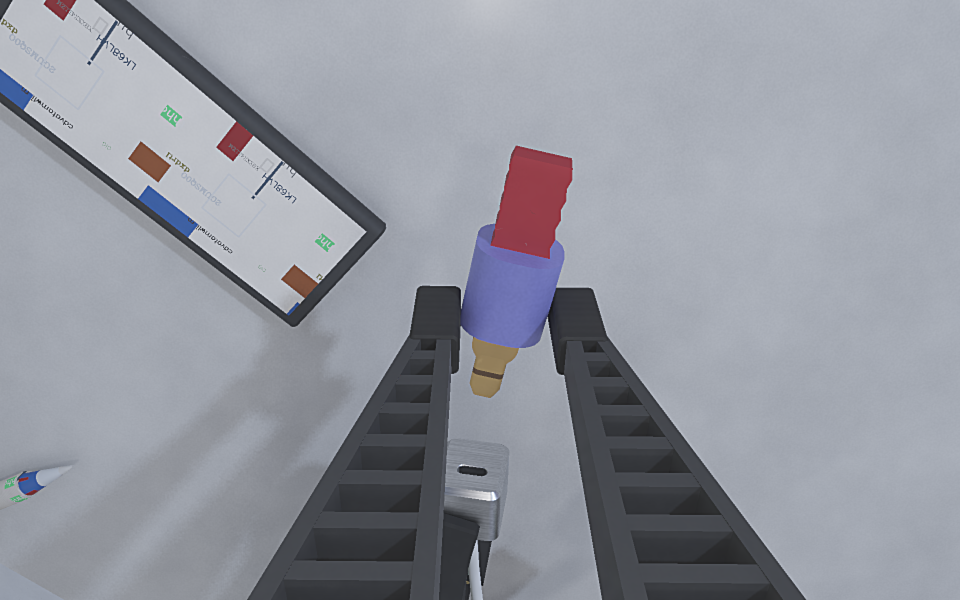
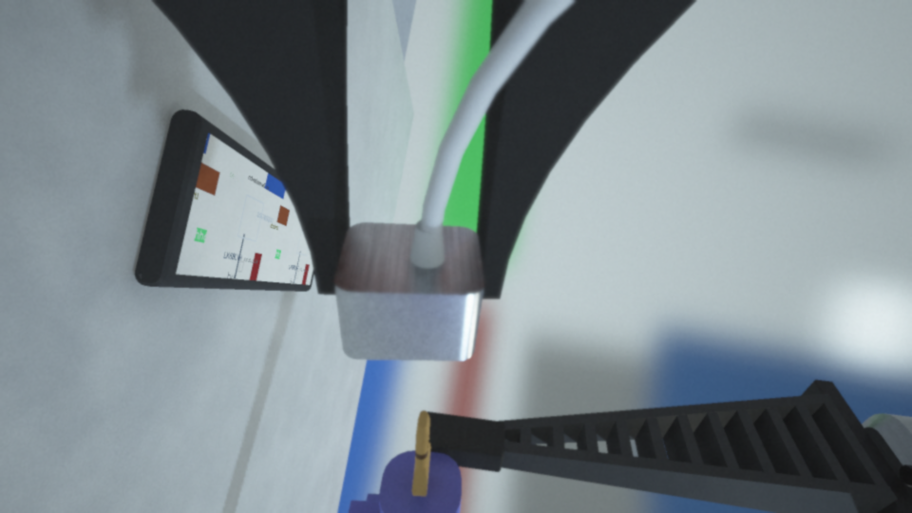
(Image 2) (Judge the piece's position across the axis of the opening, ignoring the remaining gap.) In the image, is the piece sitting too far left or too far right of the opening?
Right
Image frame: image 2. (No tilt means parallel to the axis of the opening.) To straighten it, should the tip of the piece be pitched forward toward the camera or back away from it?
The tip should be pitched forward toward the camera.
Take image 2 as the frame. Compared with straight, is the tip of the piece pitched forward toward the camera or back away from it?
The tip is pitched back away from the camera.
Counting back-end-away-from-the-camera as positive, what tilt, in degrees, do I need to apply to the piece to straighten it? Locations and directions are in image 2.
10 degrees
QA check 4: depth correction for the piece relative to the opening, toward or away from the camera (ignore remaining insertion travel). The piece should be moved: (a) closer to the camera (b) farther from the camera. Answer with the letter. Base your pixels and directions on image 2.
b
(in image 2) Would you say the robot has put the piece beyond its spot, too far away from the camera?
No
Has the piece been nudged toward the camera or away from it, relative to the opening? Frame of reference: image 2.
Toward it
